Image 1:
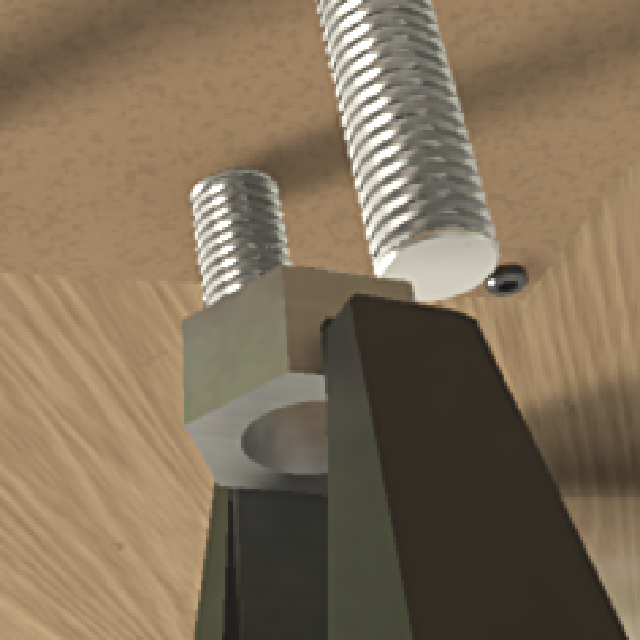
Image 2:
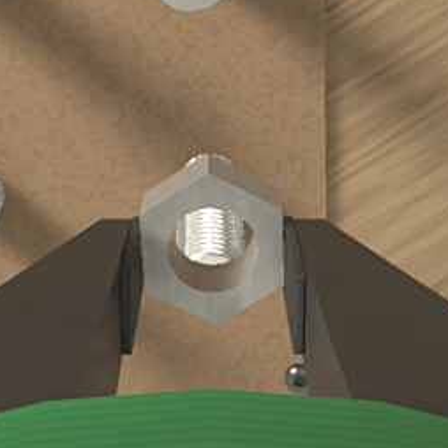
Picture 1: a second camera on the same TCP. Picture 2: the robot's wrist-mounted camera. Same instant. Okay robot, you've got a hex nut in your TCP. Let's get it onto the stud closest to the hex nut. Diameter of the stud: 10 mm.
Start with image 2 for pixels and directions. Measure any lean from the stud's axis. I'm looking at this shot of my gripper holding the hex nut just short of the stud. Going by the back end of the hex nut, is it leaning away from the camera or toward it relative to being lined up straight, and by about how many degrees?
Toward the camera, 5°
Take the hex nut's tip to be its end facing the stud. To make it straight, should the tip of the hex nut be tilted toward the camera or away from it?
The tip should be tilted 5° toward the camera.
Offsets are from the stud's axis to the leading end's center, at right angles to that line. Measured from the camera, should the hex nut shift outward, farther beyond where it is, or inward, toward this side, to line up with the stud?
Outward
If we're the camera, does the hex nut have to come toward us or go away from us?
away from us
